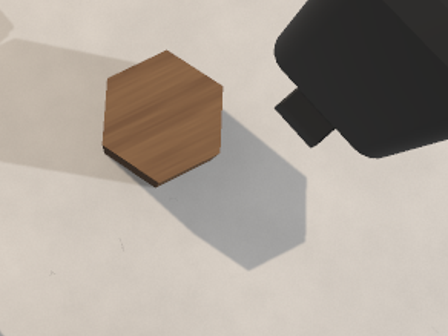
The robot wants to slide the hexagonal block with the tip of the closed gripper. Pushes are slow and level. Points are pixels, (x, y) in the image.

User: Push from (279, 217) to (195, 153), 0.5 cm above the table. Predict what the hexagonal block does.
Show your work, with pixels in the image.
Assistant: In the image, it goes mostly left.
The center of mass is at (160, 121). Projected to the push's height, it's at (159, 125).
The push's line passes through the center of mass.
Pushing left, through the center of mass, slides it with almost no turn.
Answer: It slides along with almost no turn.
